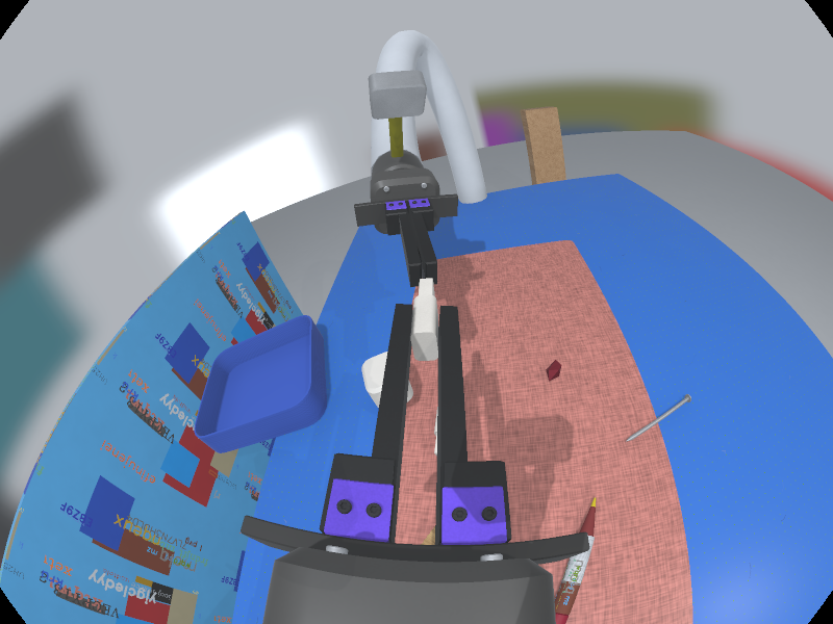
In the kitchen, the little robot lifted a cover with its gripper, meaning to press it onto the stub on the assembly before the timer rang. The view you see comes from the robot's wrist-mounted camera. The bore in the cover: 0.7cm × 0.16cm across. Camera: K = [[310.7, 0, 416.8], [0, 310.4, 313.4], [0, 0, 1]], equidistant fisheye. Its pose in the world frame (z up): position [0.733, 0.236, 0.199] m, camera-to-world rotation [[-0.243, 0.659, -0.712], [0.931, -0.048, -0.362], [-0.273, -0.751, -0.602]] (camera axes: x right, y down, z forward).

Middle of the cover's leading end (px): (427, 287)
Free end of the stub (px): (423, 279)
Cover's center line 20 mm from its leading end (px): (426, 310)
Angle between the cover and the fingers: 0.0°
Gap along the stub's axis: 20.8 mm
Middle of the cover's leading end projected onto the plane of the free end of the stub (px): (424, 272)
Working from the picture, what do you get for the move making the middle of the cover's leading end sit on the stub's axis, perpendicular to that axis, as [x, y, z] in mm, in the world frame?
[1.0, -1.5, -4.5]
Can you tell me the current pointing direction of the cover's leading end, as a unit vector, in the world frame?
[-0.98, -0.21, -0.01]
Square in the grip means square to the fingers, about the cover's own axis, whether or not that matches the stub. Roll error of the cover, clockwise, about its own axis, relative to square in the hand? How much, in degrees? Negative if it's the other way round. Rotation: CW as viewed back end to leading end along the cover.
-8.3
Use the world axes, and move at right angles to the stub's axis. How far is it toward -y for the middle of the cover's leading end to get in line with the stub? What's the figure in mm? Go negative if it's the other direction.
1.5
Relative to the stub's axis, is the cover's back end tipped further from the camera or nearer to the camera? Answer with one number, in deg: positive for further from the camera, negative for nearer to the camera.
6.3
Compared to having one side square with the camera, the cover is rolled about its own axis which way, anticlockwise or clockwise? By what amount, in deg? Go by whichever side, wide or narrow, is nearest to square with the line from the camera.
8.3° anticlockwise
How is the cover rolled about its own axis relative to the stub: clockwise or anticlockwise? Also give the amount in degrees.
4.1° anticlockwise
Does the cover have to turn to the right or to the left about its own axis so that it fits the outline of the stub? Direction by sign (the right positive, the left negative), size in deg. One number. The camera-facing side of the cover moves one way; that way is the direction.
4.1
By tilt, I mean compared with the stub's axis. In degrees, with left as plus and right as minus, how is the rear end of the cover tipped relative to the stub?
+7.3°
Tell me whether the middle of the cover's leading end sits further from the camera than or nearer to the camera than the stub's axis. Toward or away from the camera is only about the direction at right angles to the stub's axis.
Nearer
